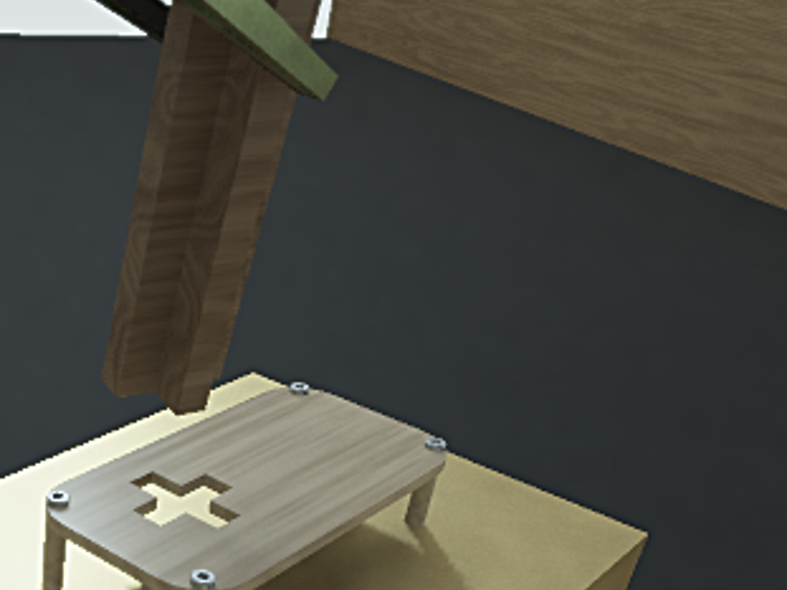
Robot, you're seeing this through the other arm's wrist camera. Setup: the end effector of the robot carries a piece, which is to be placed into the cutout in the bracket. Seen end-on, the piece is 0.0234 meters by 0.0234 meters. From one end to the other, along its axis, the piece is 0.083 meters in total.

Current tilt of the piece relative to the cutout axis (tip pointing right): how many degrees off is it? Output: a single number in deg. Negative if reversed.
-5

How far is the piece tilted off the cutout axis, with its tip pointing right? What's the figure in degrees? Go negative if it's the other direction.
-5

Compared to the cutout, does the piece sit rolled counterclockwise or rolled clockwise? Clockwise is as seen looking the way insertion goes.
clockwise

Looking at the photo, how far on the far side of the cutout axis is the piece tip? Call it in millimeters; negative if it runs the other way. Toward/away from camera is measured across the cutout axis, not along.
-7

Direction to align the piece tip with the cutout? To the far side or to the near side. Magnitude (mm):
7 mm to the far side

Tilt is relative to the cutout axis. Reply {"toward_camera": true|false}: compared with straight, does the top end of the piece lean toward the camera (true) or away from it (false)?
{"toward_camera": true}

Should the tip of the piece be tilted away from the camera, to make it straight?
No
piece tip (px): (160, 381)
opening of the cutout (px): (184, 498)
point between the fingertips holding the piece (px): (257, 68)
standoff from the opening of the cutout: 30 mm
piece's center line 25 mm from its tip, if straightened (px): (175, 256)
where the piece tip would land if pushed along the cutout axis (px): (145, 510)
